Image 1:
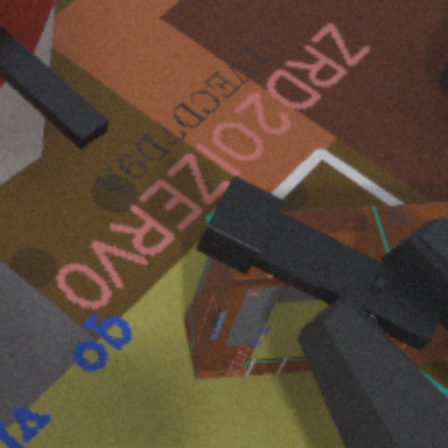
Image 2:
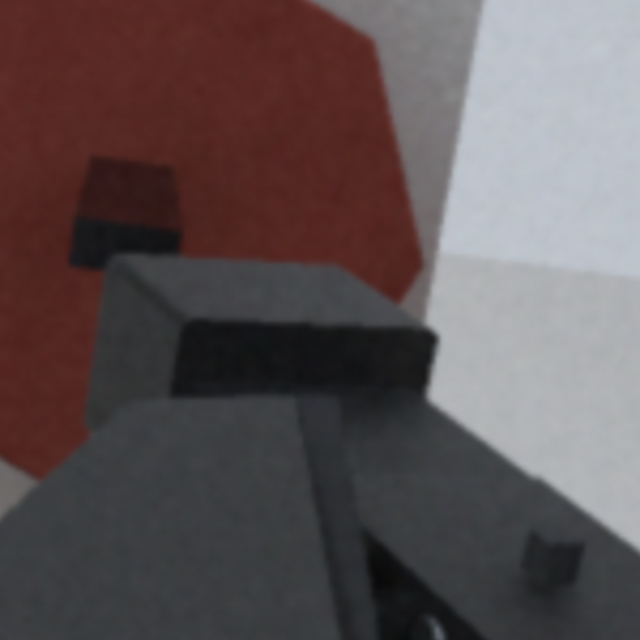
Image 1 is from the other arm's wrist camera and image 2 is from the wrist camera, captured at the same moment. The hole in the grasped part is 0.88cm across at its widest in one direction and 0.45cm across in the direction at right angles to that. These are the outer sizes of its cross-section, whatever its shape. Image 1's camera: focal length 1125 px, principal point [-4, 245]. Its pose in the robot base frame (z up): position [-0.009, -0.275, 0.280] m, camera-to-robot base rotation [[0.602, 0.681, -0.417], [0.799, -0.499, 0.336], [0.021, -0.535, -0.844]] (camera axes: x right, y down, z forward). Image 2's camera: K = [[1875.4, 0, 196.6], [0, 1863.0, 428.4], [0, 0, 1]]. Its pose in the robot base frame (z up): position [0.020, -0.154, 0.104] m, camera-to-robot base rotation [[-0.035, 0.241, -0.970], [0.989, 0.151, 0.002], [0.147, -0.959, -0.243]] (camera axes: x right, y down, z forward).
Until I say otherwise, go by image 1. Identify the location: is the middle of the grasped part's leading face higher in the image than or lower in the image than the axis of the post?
higher
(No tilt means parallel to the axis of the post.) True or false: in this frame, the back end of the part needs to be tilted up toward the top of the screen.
False
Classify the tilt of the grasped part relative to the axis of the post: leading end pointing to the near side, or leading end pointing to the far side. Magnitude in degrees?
near side, 15°
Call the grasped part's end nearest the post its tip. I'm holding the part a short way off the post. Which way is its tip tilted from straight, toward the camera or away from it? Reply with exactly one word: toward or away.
toward
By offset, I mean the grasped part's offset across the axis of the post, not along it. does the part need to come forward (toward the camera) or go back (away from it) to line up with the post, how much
forward, 3 mm
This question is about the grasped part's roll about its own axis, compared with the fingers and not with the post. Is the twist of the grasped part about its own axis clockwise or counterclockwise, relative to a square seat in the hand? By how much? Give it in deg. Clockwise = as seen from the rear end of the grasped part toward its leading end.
clockwise, 11°
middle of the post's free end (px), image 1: [94, 135]
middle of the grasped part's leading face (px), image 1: [214, 212]
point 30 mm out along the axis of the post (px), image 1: [191, 221]
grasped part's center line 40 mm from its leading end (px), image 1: [389, 300]
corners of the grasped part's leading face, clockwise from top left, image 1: [235, 173], [222, 199], [194, 250], [206, 226]
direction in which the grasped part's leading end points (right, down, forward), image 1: [-0.87, -0.46, 0.17]
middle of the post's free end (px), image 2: [125, 249]
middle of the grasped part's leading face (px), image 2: [214, 346]
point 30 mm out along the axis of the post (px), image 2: [119, 328]
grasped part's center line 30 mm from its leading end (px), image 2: [463, 563]
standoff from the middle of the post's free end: 31 mm
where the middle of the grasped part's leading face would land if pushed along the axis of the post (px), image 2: [199, 259]
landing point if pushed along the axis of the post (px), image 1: [112, 122]
